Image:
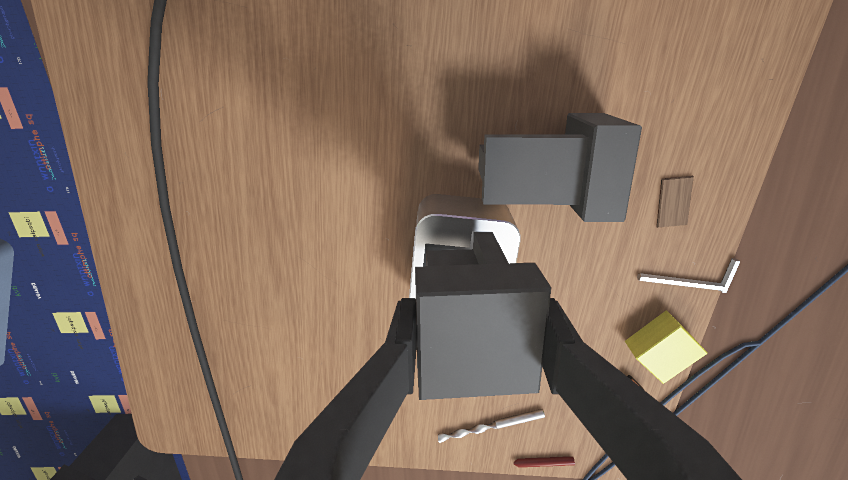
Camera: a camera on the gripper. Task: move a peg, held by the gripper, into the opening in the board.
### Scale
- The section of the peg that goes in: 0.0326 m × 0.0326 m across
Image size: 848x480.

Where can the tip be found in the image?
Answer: (458, 262)
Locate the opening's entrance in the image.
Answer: (456, 260)
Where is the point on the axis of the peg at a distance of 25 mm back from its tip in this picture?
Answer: (465, 287)
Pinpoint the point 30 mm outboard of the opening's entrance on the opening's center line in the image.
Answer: (459, 288)
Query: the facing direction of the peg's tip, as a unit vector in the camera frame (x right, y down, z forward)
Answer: [-0.08, -0.38, 0.92]
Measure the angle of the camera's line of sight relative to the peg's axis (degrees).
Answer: 27
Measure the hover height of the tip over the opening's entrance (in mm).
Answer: 12.2
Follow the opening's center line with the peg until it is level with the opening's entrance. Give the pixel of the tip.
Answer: (457, 252)
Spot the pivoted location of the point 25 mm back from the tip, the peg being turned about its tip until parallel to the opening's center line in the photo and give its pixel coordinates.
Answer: (461, 287)
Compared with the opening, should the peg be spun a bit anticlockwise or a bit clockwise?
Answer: clockwise
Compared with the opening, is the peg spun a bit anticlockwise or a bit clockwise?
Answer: anticlockwise
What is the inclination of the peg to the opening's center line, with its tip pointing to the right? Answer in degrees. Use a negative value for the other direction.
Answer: -5
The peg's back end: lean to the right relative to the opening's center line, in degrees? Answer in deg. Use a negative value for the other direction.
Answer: 5
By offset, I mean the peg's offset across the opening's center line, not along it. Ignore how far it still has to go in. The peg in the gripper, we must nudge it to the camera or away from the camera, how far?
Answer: Away from the camera, 4.7 mm.
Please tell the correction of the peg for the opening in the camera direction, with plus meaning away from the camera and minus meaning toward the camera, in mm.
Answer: +4.7 mm
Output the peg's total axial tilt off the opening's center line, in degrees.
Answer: 5
